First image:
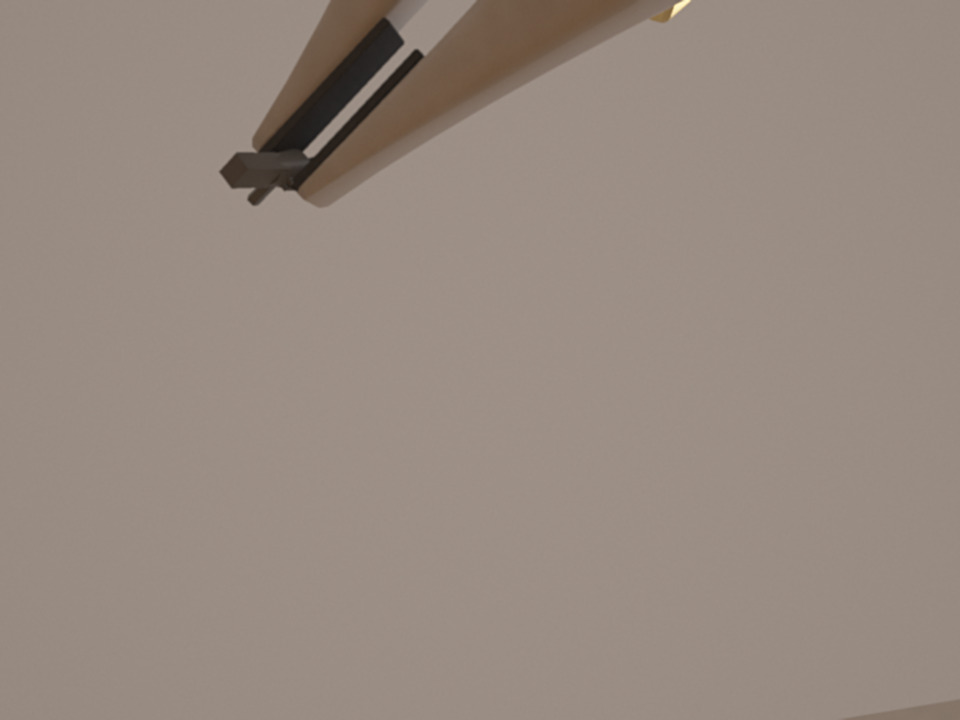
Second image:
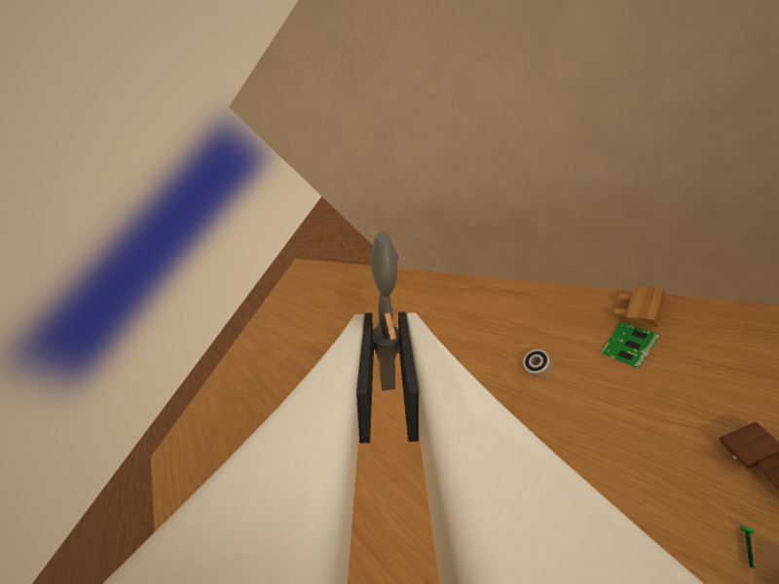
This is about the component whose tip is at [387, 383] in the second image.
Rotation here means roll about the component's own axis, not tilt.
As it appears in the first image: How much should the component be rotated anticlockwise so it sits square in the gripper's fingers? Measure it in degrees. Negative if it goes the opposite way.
7
